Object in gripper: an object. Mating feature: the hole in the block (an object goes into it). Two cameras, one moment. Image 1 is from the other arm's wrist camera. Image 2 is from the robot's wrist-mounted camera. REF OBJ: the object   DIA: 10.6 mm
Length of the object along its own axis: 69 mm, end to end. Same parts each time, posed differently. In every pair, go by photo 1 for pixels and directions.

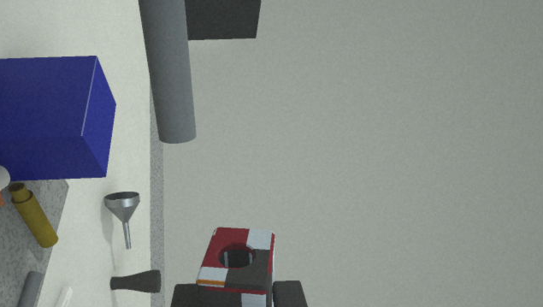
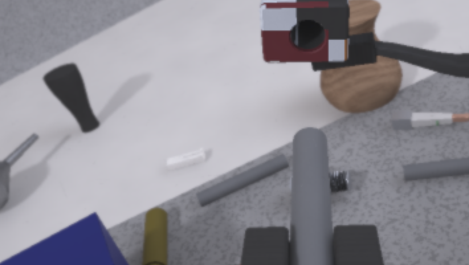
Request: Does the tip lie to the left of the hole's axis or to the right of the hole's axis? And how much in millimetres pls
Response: left, 14.5 mm
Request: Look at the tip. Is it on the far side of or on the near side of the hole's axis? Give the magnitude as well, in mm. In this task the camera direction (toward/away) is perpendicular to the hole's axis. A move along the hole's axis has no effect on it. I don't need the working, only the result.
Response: far side, 3.7 mm
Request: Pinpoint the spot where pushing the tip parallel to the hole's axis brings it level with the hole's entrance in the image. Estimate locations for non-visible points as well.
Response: (193, 252)

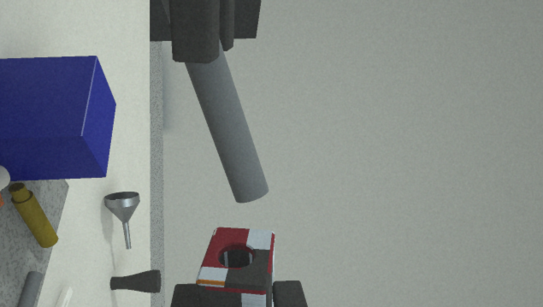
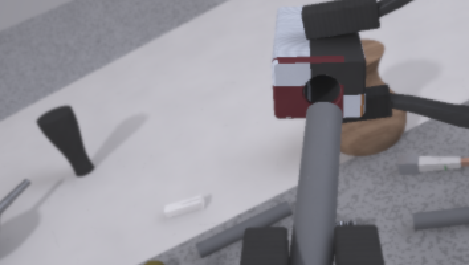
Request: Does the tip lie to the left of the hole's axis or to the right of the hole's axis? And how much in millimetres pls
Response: right, 5.8 mm
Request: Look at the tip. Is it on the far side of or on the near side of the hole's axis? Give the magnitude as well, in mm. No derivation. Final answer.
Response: near side, 0.7 mm
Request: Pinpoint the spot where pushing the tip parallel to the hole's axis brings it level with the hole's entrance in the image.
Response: (253, 255)

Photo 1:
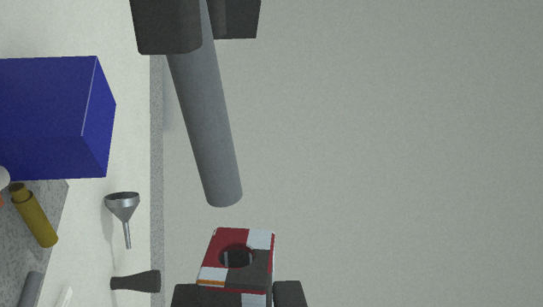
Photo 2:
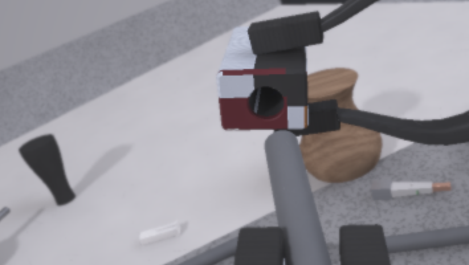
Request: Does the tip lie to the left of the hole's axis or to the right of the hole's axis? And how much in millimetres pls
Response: left, 2.5 mm
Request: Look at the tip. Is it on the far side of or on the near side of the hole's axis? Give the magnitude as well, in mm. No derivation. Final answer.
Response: near side, 5.7 mm
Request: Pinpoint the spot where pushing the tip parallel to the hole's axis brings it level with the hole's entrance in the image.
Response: (229, 266)

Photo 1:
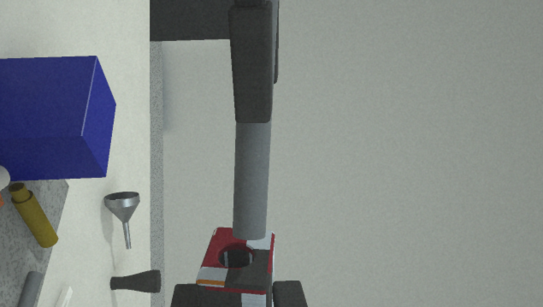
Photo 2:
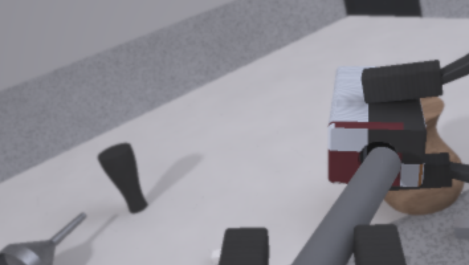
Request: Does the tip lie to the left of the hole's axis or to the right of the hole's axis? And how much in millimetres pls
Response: right, 4.5 mm
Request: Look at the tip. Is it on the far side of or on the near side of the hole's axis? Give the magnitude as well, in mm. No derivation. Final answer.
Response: near side, 2.0 mm
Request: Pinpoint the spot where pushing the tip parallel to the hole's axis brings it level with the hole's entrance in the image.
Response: (249, 257)

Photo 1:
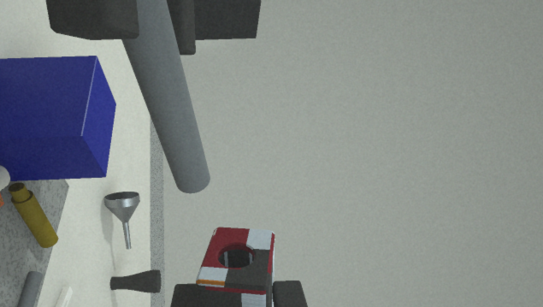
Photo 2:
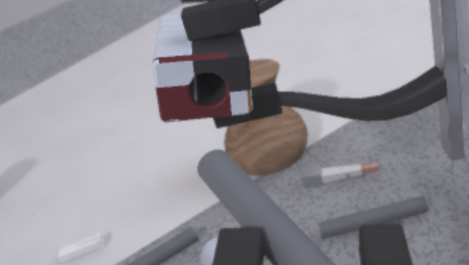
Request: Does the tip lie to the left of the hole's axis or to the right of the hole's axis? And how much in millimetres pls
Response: left, 11.6 mm
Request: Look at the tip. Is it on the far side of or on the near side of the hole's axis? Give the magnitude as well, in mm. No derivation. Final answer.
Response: far side, 3.4 mm
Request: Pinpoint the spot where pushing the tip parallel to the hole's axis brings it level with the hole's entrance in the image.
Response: (201, 251)
